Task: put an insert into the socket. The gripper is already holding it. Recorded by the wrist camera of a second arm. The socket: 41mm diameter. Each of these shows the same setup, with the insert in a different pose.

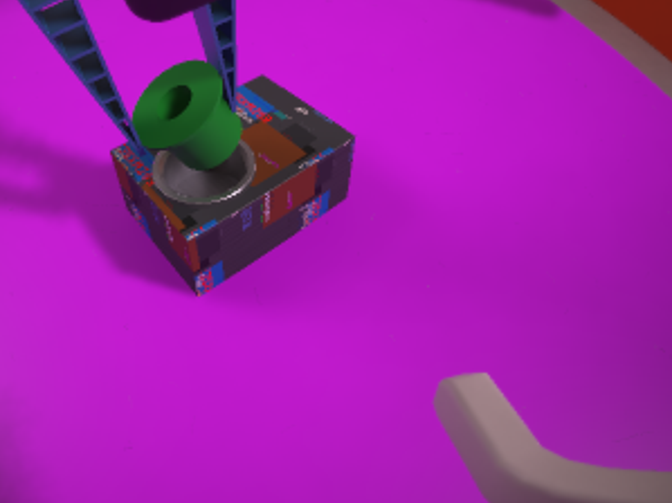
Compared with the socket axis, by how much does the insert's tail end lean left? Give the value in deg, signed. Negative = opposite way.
26.4
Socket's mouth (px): (203, 163)
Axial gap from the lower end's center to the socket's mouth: 11 mm

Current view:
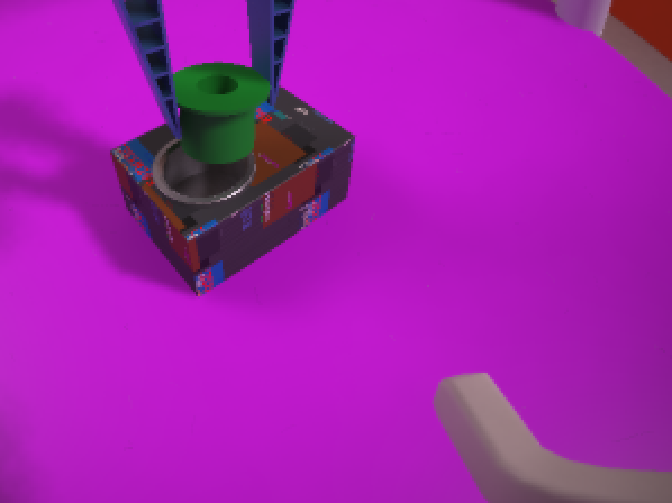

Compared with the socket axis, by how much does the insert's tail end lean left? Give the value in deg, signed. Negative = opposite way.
-5.0
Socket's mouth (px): (203, 163)
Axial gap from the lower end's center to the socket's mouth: 10 mm

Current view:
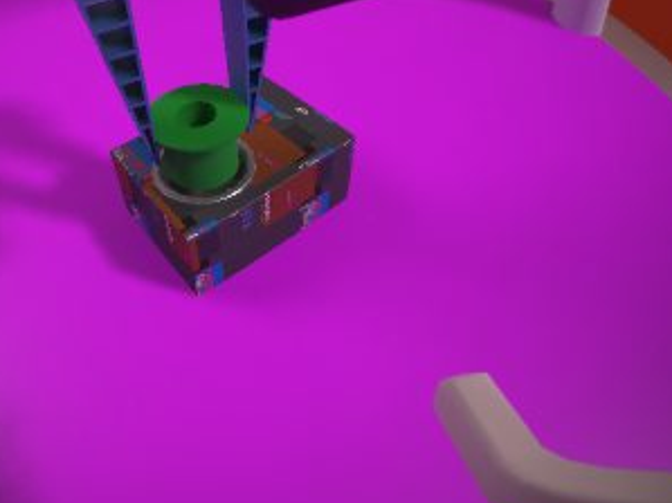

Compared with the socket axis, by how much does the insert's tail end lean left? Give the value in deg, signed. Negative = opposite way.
0.0
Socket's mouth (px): (203, 163)
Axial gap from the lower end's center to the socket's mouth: 0 mm

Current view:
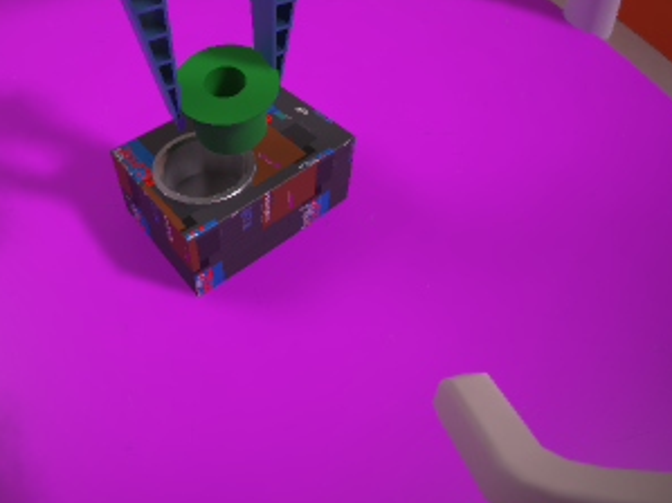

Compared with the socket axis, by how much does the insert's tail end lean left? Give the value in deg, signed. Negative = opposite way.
2.2
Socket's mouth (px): (203, 163)
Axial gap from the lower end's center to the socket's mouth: 15 mm

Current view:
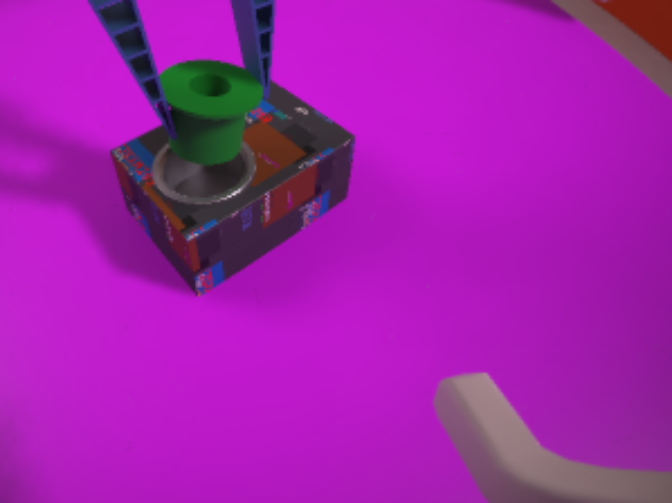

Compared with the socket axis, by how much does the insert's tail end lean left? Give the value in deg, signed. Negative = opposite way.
-10.0
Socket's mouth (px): (203, 163)
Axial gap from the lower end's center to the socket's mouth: 12 mm

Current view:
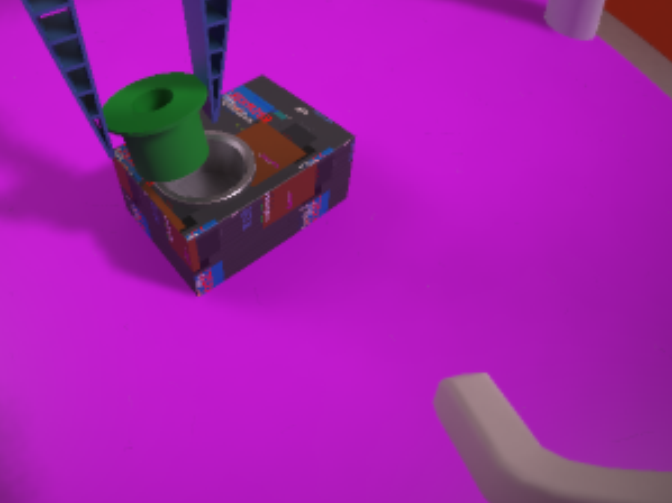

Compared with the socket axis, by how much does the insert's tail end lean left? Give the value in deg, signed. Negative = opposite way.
6.8
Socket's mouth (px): (203, 163)
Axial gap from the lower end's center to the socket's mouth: 15 mm

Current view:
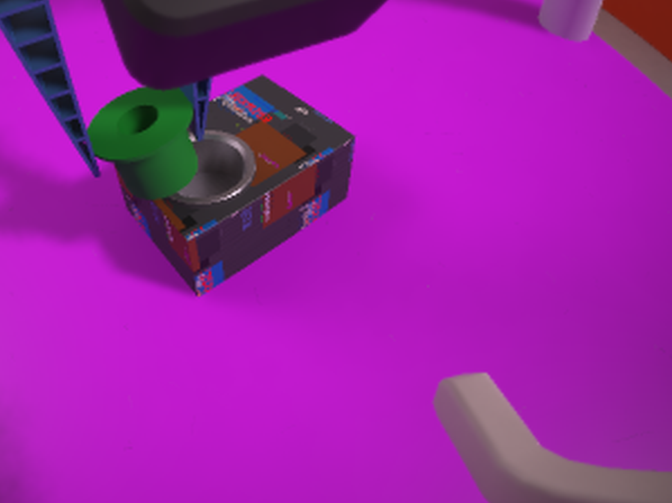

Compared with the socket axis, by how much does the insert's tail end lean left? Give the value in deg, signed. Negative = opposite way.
9.8
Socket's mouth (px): (203, 163)
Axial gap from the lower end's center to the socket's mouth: 12 mm

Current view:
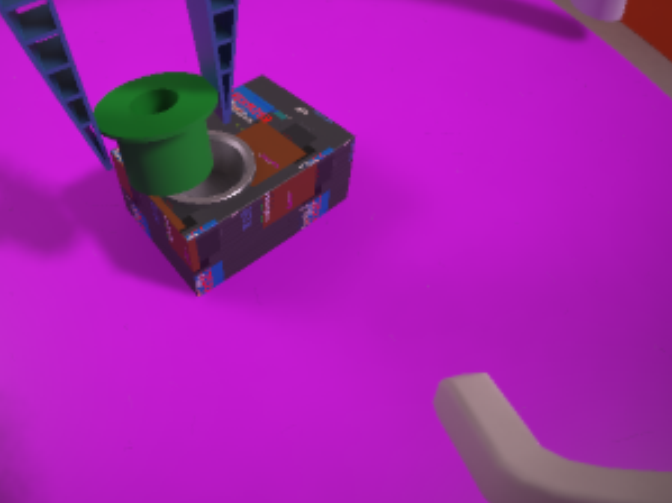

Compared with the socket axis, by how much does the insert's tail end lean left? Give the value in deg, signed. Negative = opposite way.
2.5
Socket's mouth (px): (203, 163)
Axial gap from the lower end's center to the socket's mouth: 31 mm
